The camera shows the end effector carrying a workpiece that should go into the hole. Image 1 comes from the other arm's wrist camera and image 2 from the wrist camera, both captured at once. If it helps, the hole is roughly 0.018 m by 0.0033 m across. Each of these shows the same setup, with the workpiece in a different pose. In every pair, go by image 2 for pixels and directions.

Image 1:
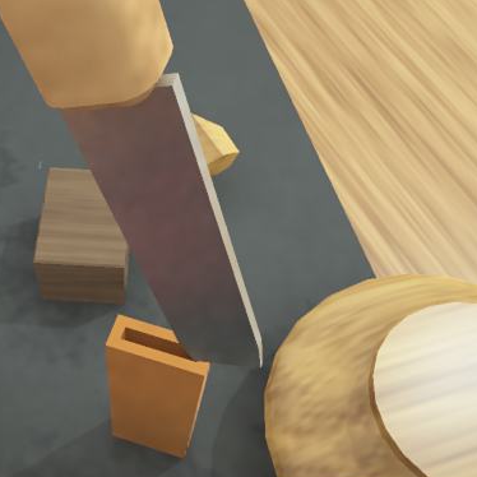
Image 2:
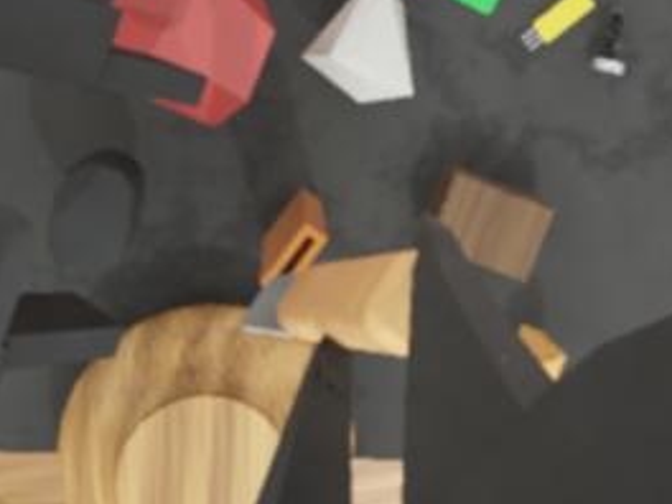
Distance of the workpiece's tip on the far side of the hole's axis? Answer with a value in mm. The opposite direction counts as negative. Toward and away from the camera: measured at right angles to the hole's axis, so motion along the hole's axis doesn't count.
10.8

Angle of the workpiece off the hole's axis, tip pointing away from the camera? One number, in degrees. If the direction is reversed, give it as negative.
18

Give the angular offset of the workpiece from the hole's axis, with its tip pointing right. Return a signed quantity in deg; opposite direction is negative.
-12

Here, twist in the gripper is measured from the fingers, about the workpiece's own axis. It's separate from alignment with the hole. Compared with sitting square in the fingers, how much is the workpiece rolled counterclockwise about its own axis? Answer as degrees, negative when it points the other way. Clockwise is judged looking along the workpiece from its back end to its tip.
0

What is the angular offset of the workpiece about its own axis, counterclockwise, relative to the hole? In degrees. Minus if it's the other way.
0

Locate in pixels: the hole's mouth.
(294, 261)

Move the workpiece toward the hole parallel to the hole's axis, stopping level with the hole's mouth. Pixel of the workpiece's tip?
(256, 295)

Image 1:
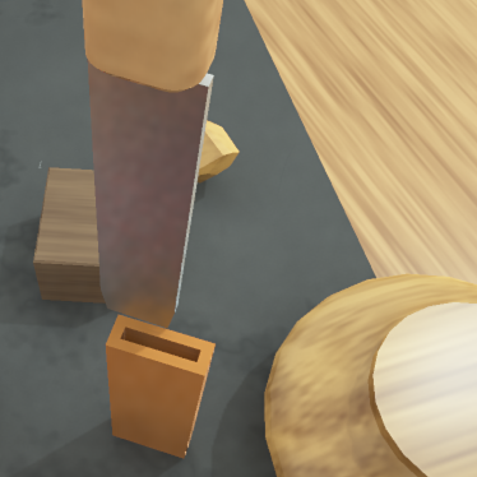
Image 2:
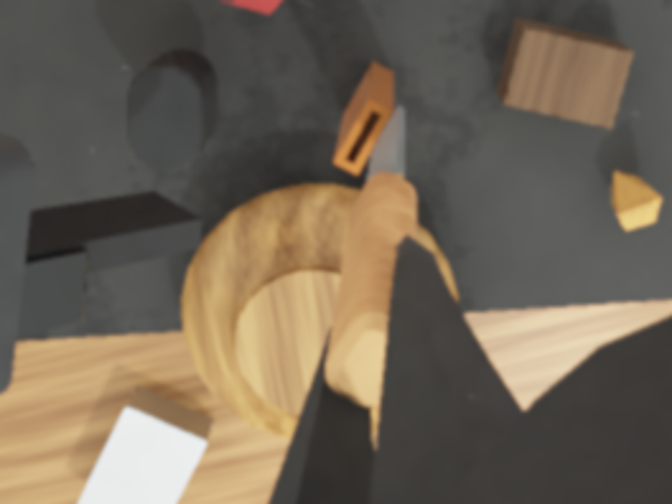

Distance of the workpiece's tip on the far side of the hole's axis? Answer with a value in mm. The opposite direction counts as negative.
-4.4

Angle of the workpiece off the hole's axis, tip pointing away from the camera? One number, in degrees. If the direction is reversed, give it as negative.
-1

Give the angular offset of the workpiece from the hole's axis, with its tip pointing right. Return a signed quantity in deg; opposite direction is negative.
1

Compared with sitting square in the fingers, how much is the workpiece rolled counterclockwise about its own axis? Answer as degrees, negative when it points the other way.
8

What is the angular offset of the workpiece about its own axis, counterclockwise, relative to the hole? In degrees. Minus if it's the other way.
-1

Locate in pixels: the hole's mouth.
(363, 137)

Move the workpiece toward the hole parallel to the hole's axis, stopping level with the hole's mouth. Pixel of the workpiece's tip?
(388, 125)

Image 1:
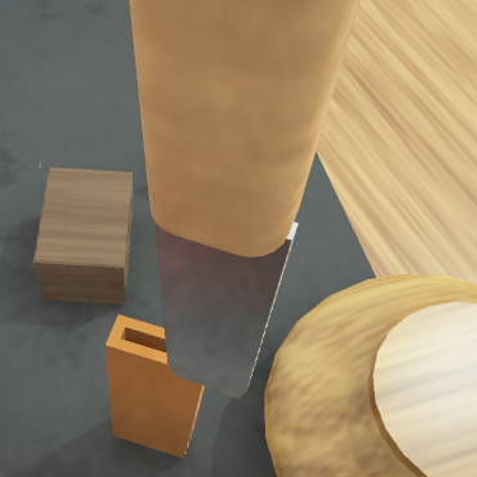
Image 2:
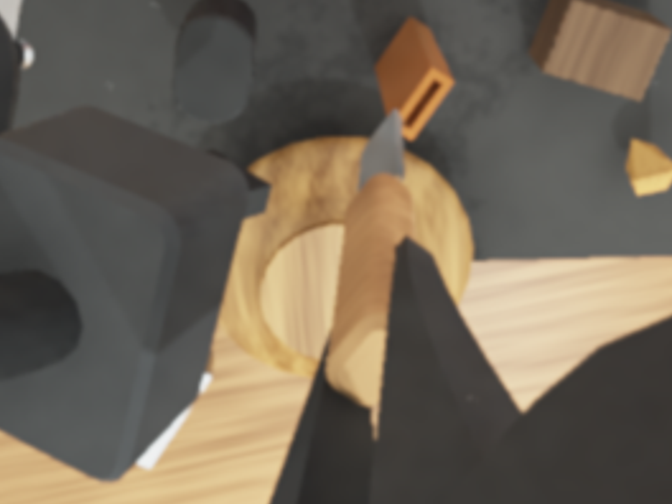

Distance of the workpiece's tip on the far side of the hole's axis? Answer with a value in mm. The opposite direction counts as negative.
3.2

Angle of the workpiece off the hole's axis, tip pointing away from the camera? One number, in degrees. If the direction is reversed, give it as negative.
8

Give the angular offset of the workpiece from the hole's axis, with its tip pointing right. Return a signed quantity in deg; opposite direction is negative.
3

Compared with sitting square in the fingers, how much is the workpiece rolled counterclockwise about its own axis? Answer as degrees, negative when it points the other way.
0

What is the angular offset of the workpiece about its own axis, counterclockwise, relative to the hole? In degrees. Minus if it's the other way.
-4

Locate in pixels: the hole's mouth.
(421, 104)

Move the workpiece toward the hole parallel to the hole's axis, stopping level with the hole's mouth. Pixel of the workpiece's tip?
(381, 126)

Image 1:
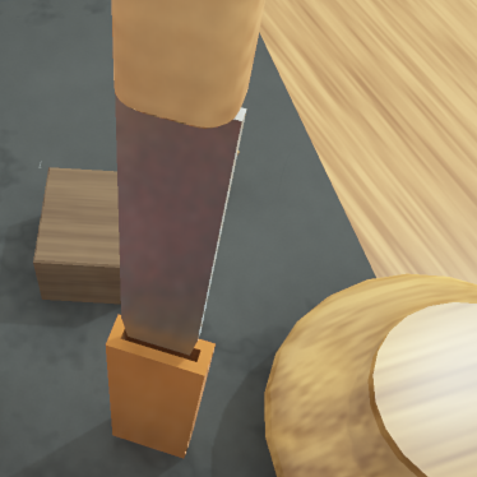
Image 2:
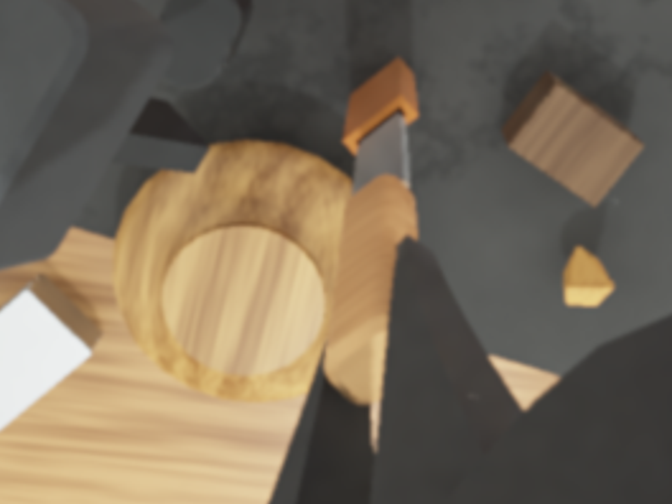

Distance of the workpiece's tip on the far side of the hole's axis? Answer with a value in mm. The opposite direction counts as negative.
-0.2

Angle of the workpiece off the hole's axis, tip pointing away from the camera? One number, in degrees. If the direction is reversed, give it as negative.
0

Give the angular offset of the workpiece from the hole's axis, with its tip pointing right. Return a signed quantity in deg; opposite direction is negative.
0

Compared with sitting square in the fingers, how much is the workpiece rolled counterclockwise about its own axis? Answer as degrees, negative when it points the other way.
-14

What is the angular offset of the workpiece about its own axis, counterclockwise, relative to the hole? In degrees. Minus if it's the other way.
0

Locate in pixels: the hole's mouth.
(380, 128)

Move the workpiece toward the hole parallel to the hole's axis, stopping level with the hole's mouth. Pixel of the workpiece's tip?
(381, 127)

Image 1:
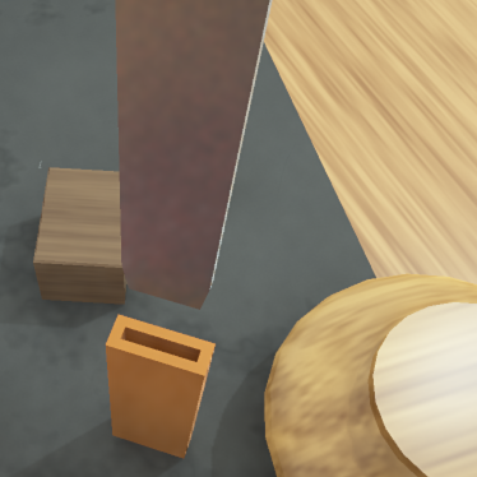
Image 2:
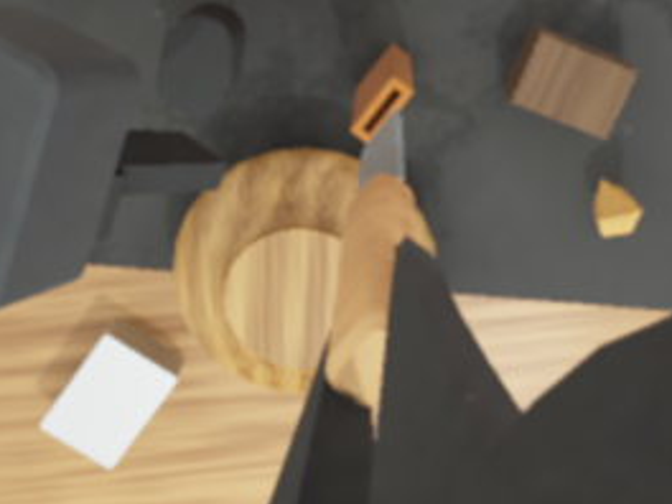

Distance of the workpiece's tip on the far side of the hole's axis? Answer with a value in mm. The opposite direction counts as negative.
0.0

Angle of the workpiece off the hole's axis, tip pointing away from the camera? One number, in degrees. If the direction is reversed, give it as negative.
0

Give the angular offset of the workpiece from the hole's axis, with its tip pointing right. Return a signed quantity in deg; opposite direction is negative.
0

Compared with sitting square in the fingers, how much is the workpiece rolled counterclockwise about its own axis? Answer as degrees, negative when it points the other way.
0

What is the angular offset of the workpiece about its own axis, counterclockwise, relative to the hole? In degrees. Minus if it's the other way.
0

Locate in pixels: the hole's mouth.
(381, 111)

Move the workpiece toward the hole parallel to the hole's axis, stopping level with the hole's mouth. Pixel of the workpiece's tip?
(381, 111)

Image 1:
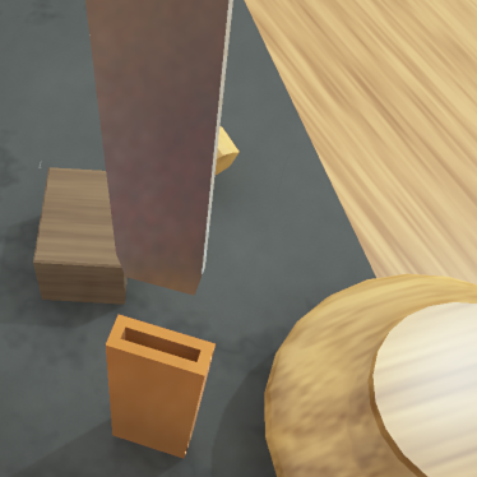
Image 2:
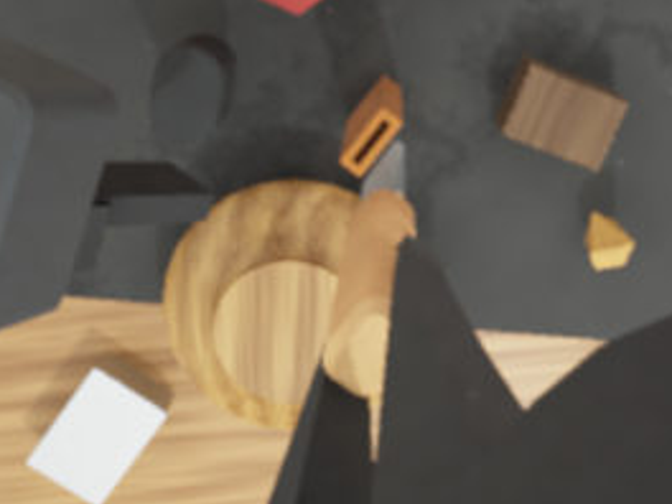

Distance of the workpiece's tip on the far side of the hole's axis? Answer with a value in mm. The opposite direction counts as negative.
0.4

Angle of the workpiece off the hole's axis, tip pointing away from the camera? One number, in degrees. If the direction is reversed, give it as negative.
3

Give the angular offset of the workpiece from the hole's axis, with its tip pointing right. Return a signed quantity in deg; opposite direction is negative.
0

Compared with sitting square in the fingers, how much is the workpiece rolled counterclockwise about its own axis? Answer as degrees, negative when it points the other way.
0

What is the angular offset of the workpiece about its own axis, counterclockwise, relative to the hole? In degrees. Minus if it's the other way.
0

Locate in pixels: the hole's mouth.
(371, 142)

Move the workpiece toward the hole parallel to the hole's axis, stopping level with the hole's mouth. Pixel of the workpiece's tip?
(383, 144)
